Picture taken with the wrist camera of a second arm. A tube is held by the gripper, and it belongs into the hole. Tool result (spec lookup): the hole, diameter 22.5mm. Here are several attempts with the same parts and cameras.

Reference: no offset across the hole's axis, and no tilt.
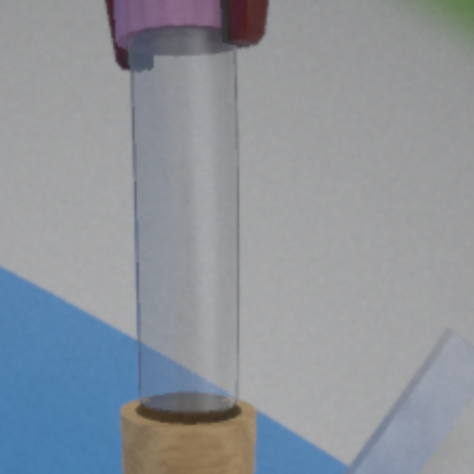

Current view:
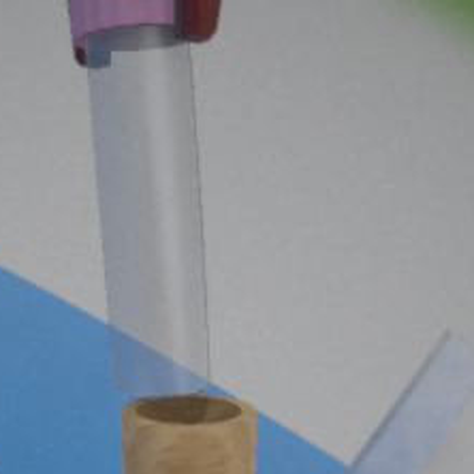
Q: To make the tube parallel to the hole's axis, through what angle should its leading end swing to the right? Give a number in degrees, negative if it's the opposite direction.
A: -3
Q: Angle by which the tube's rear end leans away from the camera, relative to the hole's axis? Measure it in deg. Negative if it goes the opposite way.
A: -2
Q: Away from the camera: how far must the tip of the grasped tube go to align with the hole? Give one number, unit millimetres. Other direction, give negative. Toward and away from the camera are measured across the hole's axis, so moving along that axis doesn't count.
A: -5.5
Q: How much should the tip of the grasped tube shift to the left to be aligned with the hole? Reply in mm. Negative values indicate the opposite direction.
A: -5.5
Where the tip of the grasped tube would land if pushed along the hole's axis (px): [163, 402]

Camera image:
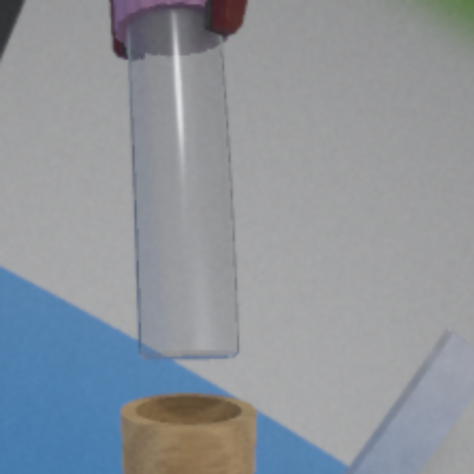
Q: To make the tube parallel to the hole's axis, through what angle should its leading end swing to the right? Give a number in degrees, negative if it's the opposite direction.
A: -2
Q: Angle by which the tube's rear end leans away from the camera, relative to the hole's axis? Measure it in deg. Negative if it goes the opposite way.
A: 14
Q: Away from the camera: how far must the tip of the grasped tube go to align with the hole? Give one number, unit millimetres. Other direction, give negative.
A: -0.5
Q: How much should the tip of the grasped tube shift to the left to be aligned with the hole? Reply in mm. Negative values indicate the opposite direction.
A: 0.2
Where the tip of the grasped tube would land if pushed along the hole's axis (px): [189, 408]

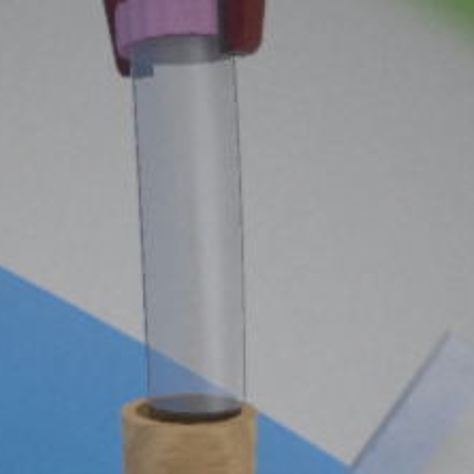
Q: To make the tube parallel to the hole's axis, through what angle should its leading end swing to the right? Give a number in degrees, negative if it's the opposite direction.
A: -1
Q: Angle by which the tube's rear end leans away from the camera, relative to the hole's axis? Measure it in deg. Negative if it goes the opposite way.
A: 1
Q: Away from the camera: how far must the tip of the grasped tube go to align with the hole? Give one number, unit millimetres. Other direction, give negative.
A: -1.6
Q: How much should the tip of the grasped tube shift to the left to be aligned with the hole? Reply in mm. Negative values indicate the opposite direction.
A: 1.8
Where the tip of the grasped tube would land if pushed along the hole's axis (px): [197, 407]

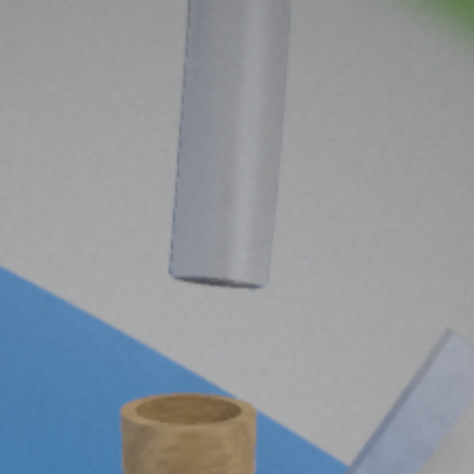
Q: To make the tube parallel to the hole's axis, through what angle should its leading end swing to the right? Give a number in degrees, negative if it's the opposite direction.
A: 5
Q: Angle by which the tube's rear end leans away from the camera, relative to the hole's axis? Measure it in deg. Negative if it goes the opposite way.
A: -1
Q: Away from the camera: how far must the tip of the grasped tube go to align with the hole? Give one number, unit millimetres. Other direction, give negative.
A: -5.3
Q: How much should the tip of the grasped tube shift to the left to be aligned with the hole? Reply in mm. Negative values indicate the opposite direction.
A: 6.2
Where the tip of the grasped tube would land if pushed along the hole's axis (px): [217, 403]

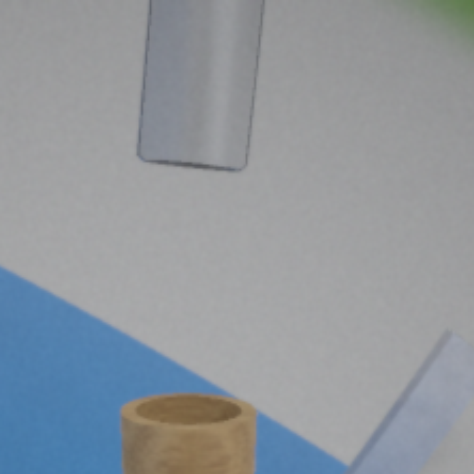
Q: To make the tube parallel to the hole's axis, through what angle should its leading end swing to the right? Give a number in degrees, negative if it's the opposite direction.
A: 7
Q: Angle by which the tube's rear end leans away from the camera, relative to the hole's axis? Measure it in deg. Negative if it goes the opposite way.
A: -8
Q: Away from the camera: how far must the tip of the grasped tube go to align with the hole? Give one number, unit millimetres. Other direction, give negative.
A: 6.5
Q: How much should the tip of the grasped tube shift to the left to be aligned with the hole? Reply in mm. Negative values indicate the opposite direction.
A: 1.0
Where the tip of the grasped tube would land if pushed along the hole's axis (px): [193, 417]
